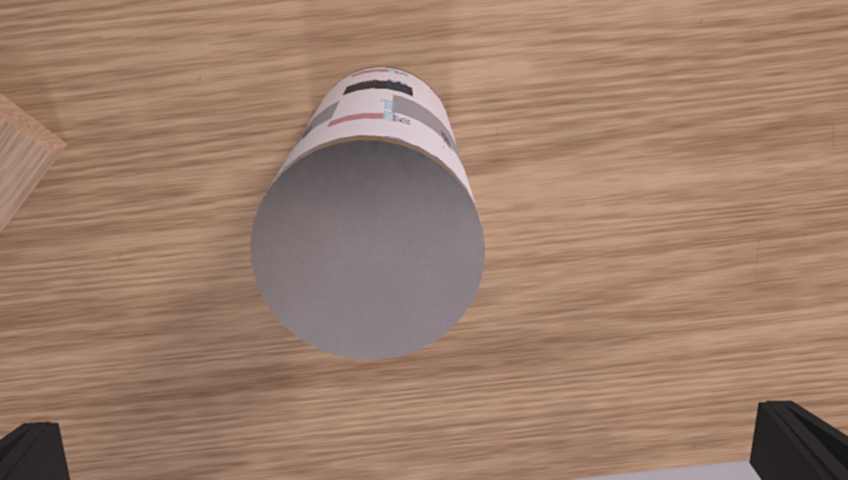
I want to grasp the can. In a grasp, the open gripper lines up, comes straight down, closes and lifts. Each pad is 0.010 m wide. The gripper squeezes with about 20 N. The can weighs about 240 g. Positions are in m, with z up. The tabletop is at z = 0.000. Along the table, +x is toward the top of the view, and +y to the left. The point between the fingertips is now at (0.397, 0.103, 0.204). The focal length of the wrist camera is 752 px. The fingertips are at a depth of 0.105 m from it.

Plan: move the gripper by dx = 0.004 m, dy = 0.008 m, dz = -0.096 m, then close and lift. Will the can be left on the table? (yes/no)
no
